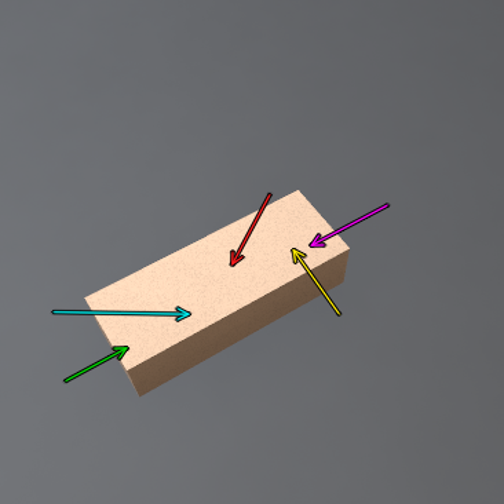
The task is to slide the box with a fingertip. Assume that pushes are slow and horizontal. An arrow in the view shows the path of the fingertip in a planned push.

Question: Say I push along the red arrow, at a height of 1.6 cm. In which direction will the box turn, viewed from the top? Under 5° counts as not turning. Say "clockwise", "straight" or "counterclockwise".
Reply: clockwise
